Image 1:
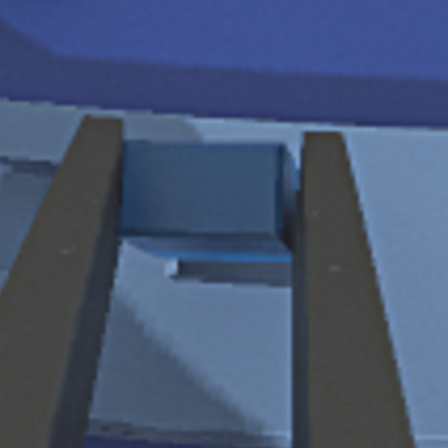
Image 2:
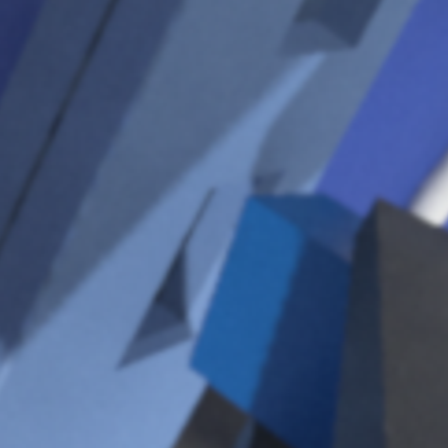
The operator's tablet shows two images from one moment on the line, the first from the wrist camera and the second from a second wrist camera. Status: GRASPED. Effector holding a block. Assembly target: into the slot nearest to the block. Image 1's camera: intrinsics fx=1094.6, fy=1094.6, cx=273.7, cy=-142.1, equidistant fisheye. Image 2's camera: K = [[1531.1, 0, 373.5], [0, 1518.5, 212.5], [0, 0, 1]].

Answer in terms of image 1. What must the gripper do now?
Tilt the block's rear end 9° right and 13° to the far side, pivoting on its leading end. Shift the block 3.0 mm right. Then push it straight in.
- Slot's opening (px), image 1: (252, 233)
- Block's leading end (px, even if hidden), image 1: (231, 219)
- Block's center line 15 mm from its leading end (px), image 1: (212, 202)
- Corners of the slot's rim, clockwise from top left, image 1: (183, 188), (325, 197), (323, 279), (176, 270)
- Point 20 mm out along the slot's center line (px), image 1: (256, 180)
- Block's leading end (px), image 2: (250, 274)
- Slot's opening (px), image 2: (201, 268)
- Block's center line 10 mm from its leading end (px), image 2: (317, 320)
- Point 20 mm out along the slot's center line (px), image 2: (344, 379)
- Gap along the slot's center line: 5.3 mm
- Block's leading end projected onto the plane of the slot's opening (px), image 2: (213, 246)
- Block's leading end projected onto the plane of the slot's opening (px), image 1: (231, 232)
